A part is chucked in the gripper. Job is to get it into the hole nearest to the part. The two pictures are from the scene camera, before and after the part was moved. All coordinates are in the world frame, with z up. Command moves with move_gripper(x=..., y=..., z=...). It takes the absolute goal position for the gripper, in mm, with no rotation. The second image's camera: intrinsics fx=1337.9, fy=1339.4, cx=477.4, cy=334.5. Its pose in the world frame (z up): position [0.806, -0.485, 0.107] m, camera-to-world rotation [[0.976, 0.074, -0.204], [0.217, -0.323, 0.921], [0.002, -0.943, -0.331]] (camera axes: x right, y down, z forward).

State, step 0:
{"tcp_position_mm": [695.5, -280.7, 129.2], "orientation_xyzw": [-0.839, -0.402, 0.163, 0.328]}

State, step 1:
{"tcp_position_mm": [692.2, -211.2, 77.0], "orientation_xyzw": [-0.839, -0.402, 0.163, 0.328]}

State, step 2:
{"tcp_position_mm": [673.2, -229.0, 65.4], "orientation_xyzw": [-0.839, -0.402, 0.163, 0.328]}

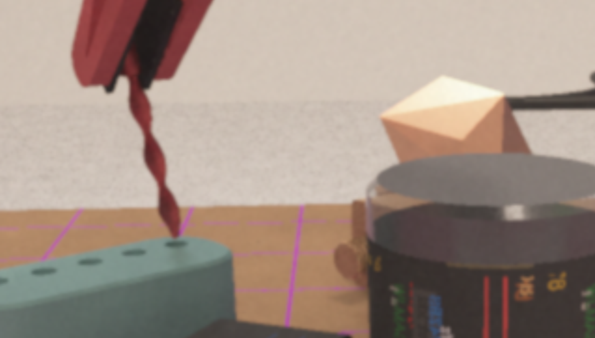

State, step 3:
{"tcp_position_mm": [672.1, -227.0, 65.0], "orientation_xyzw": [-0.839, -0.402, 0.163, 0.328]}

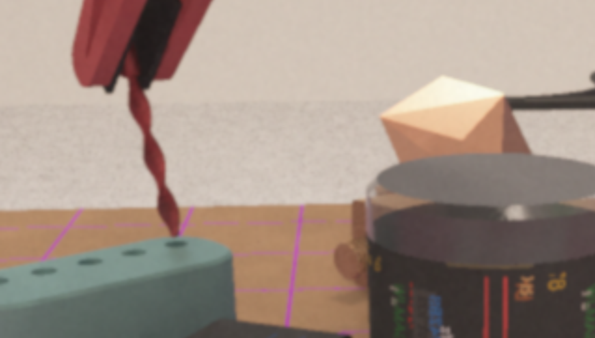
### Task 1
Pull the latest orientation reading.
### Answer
[-0.839, -0.402, 0.163, 0.328]
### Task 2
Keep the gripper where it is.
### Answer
move_gripper(x=672.1, y=-227.0, z=65.0)
